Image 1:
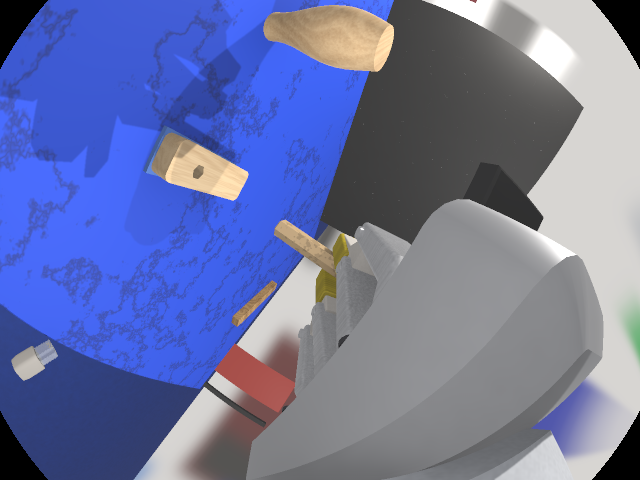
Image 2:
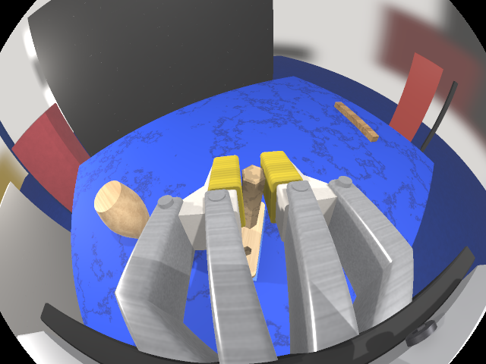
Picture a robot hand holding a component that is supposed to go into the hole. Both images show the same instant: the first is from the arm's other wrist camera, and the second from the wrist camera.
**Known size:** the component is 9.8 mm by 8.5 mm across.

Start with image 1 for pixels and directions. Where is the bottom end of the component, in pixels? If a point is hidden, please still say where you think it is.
(278, 226)
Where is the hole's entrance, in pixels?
(198, 172)
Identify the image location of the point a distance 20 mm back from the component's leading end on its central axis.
(310, 248)
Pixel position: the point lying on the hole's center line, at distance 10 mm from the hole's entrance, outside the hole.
(208, 177)
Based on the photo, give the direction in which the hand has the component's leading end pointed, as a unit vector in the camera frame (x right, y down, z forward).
[-0.82, -0.55, 0.17]
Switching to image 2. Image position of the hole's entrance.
(246, 250)
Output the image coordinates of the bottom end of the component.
(249, 222)
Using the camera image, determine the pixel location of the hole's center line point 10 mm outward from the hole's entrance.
(246, 248)
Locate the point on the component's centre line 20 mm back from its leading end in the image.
(250, 206)
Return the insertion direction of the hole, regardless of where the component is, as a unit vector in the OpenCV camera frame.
[0.06, 0.62, 0.78]
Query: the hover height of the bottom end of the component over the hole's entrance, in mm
66.3
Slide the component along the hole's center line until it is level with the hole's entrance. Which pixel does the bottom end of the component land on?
(250, 250)
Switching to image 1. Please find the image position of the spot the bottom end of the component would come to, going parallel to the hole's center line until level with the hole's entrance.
(196, 177)
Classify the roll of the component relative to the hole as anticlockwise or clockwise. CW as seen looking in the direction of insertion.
Anticlockwise
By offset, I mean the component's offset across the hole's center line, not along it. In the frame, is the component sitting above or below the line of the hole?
Below
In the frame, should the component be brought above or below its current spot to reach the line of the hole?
Above
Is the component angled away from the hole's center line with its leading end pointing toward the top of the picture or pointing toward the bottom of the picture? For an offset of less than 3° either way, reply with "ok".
Up
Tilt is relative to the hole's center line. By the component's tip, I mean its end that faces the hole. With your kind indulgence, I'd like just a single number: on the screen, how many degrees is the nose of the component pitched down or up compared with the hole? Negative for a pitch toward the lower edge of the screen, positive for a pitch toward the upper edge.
+4.2°
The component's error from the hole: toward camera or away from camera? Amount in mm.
Away from camera, 1.5 mm.
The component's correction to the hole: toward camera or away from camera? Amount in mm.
Toward camera, 1.5 mm.
